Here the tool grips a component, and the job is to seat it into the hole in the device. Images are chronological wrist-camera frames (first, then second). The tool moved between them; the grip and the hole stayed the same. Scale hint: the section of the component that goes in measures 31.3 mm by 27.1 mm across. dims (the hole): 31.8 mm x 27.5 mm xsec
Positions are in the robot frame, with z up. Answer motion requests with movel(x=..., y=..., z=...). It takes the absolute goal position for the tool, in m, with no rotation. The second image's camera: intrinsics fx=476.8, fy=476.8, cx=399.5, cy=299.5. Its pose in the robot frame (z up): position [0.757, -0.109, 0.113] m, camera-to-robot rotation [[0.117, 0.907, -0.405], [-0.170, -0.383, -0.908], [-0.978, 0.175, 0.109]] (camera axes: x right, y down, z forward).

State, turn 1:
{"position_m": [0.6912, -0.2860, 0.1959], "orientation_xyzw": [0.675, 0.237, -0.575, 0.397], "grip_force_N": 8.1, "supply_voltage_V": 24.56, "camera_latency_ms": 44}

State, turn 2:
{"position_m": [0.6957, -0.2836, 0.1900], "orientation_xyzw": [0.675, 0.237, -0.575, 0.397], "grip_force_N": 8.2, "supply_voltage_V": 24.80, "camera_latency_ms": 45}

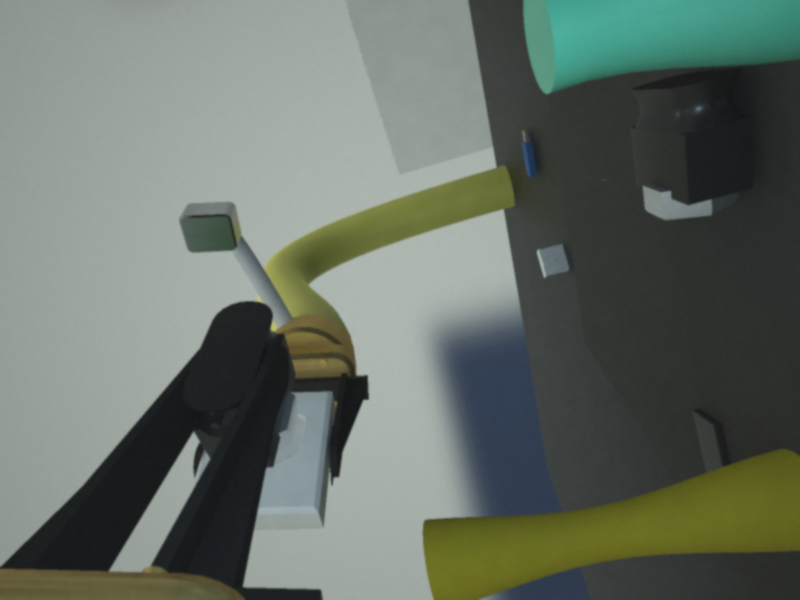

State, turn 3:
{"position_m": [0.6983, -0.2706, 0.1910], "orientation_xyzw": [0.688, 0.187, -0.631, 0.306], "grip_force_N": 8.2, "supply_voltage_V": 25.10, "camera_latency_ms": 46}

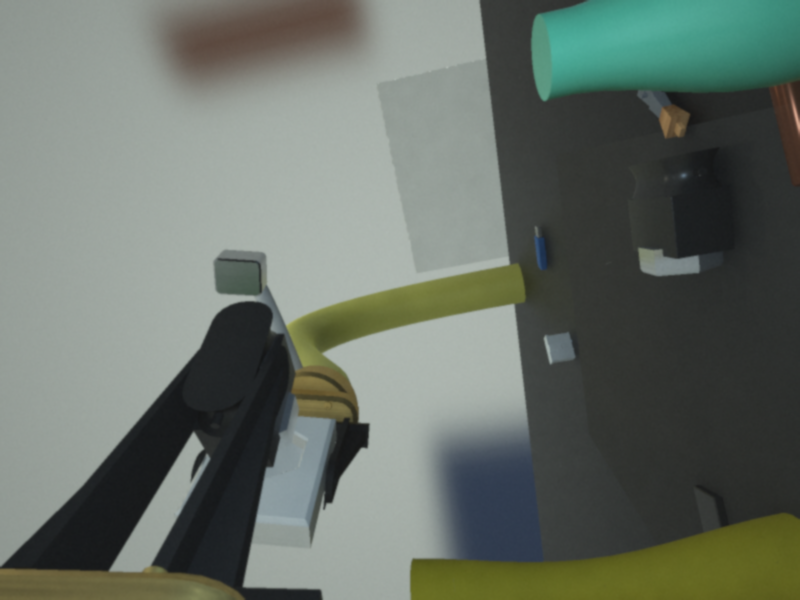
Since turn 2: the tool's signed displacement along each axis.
[0.0026, 0.0130, 0.0010]

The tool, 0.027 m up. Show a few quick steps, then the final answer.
Now at [0.6983, -0.2706, 0.1910]
Move by [0.0000, 0.0000, 0.0270]
x: 0.6983 + 0.0000 = 0.6983
y: -0.2706 + 0.0000 = -0.2706
z: 0.1910 + 0.0270 = 0.2180
=> movel(x=0.6983, y=-0.2706, z=0.2180)
